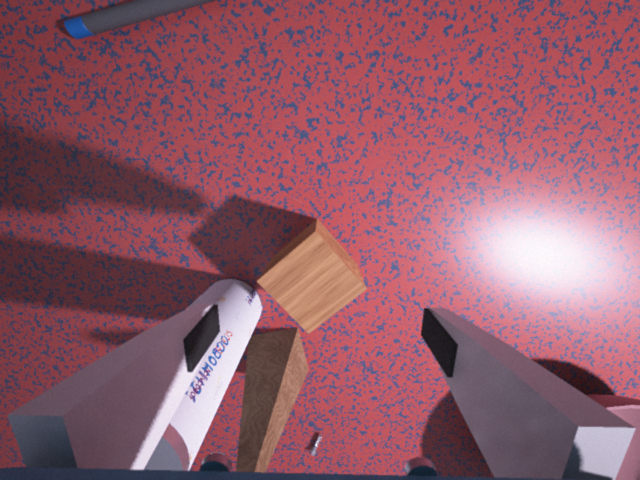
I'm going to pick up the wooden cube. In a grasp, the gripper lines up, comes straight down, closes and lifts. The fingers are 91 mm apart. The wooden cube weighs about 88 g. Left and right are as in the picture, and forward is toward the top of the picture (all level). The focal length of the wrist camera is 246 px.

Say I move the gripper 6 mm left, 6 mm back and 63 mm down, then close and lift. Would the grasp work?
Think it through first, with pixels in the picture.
Open fingertips: (248, 276) and (377, 279)
Their height above the table: 44 mm
Way in: clear.
The fingers overlap it by 8 mm from their tips.
Width at the pads: 73 mm
Once gripped, the pads press on it head-on.
Weight: about 88 g
Center of mass: (313, 271), 2 mm horizontally from the middle of where it's gripped
The pads can hold that.
Answer: Yes
